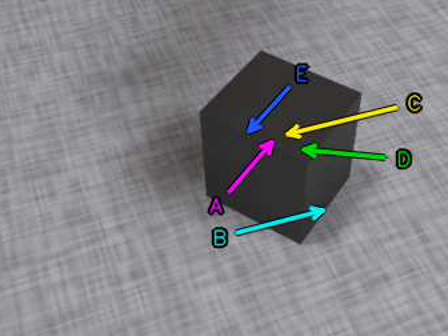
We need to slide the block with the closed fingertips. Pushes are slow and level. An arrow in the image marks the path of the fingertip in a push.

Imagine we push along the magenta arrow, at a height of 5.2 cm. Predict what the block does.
It slides along with almost no turn.
